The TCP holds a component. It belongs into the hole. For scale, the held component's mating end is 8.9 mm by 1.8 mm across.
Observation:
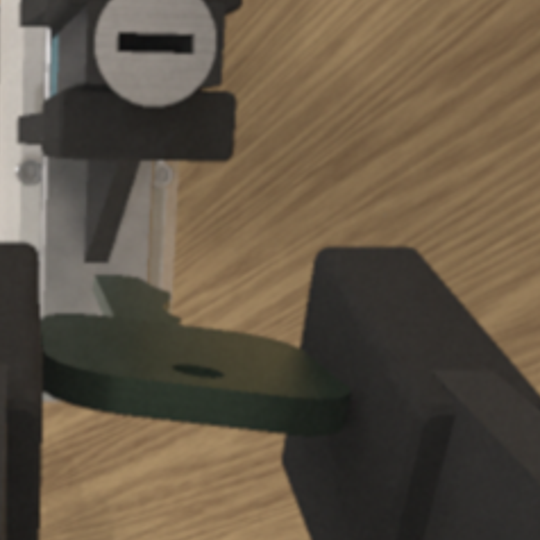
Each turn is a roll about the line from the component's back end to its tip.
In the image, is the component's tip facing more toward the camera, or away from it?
Away
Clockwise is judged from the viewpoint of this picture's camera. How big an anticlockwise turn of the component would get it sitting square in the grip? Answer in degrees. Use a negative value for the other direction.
6
